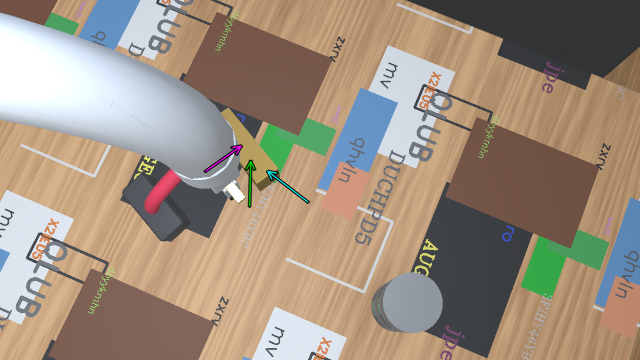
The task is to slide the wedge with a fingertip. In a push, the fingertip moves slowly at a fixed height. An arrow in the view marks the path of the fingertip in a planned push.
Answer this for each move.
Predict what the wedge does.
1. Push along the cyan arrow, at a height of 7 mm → It slides along with almost no turn.
